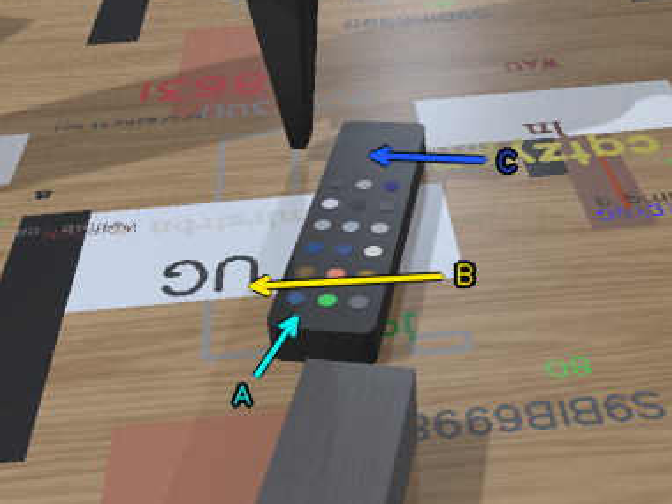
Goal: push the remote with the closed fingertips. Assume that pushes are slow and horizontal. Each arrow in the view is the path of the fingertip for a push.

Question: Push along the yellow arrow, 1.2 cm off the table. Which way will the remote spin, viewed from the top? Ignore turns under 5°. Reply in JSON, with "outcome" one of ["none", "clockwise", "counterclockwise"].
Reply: {"outcome": "clockwise"}
